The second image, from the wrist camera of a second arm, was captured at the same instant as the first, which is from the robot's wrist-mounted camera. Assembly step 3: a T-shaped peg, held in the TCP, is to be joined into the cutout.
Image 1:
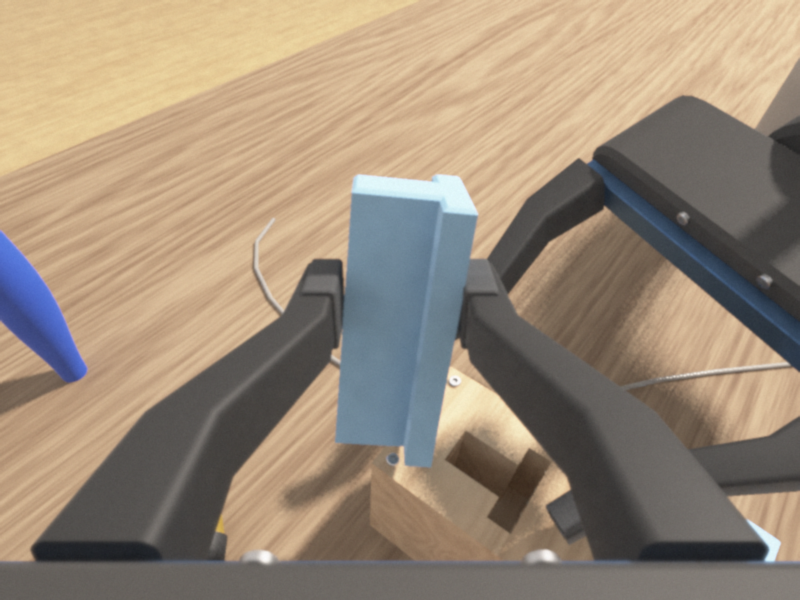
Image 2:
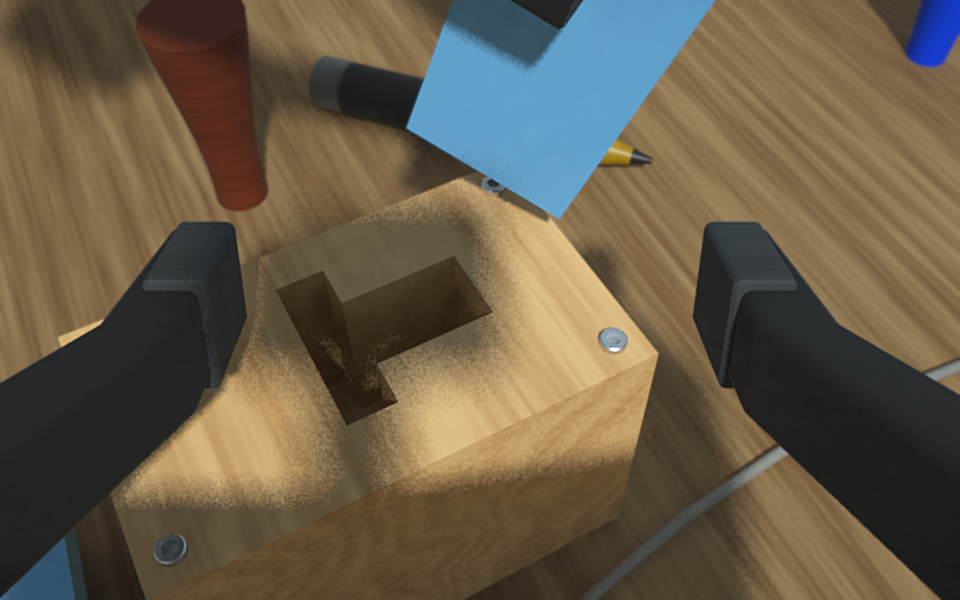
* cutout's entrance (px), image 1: [492, 469]
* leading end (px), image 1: [381, 433]
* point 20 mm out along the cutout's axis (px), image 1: [503, 444]
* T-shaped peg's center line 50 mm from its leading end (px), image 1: [397, 304]
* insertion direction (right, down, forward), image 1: [-0.05, 0.66, 0.75]
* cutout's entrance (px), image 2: [393, 317]
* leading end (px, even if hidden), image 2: [517, 118]
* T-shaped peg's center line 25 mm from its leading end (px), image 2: [565, 28]
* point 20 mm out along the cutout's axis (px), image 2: [383, 242]
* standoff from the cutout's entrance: 15 mm
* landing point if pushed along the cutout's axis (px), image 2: [515, 177]
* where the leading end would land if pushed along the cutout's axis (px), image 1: [380, 452]
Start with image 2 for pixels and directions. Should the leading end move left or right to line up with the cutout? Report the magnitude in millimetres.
left, 24 mm
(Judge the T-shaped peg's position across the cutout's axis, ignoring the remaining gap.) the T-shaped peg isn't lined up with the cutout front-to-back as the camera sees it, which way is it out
back, away from the camera
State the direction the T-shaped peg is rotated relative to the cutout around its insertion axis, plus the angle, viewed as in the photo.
counterclockwise, 37°
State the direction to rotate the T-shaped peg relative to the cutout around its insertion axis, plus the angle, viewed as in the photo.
clockwise, 37°
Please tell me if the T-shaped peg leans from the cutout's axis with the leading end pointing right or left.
left
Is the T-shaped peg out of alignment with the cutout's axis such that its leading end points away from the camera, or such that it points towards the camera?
away
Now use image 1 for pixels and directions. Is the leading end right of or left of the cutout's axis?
left
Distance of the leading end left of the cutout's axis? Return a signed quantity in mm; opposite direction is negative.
40
